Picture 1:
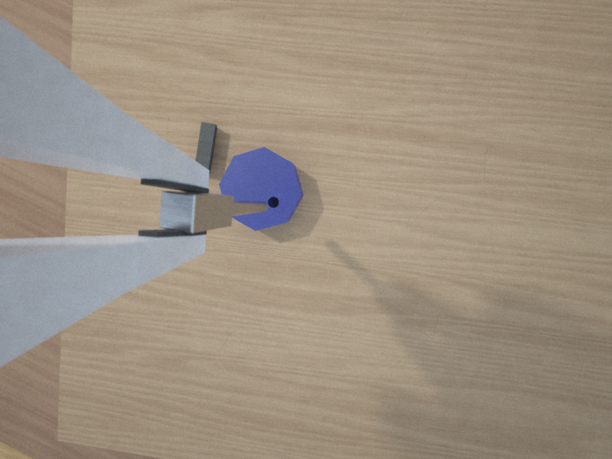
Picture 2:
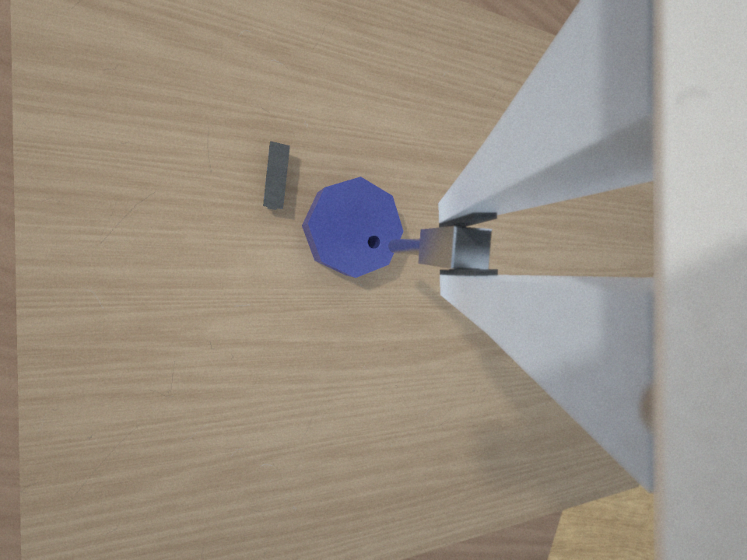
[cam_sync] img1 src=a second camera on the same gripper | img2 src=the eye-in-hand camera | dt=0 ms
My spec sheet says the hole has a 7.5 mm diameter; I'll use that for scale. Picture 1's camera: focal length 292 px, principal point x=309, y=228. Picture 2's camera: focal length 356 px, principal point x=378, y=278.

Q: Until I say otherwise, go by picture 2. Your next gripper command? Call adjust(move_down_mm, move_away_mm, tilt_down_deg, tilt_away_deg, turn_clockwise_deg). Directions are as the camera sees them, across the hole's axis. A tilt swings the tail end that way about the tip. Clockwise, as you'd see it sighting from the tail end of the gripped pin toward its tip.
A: adjust(-2.5, 0.4, -1, 7, 0)
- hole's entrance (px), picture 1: x=273, y=202
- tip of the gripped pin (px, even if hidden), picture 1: x=262, y=206
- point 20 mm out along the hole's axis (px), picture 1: x=266, y=202
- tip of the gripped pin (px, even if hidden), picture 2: x=394, y=246
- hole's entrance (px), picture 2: x=374, y=242
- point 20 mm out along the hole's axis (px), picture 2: x=388, y=241
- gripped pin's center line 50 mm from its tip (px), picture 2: x=434, y=247
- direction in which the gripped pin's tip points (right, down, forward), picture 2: [-0.25, -0.10, 0.96]
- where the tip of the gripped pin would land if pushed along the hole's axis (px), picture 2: x=373, y=246
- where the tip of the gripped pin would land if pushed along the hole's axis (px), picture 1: x=272, y=206
